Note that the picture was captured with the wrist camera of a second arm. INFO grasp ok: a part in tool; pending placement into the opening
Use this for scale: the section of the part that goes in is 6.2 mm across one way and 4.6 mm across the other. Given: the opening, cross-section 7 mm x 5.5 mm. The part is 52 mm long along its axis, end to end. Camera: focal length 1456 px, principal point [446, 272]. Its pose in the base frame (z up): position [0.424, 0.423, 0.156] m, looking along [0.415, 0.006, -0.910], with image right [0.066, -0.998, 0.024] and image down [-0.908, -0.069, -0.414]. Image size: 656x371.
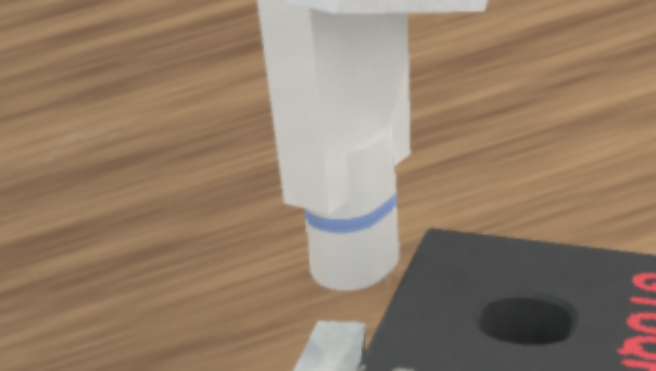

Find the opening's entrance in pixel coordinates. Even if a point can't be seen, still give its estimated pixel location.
[526, 316]

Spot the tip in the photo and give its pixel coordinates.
[355, 267]

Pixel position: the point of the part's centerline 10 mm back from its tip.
[345, 120]

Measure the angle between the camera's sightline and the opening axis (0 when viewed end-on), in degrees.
65°

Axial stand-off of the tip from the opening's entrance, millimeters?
1 mm

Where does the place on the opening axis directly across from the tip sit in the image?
[526, 308]

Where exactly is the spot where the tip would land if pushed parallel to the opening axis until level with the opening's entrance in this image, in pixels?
[355, 275]

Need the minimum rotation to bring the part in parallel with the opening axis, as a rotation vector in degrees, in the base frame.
[4, 6, -4]

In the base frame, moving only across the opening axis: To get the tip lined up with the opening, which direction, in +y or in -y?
-y

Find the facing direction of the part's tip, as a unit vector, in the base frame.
[-0.58, -0.09, -0.81]

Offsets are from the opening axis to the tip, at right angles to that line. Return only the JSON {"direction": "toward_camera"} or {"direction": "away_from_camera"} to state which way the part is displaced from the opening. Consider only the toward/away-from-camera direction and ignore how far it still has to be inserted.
{"direction": "away_from_camera"}

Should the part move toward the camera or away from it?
toward

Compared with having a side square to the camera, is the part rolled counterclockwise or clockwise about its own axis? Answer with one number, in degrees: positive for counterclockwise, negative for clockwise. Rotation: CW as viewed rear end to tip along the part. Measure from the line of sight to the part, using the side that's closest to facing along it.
-35

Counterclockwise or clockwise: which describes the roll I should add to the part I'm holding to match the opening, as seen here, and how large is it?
Counterclockwise, 20°.

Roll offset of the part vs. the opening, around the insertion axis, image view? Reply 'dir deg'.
cw 20

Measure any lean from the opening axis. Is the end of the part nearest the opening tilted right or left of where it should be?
right

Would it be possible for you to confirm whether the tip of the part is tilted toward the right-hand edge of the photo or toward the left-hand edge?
It is tilted toward the right-hand edge.

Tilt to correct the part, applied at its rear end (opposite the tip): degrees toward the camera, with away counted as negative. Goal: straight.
-6°

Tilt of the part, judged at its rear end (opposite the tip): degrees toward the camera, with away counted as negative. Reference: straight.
6°

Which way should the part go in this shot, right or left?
It should go right.

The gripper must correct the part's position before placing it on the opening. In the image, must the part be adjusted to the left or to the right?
To the right

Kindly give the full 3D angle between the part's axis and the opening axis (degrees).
8°
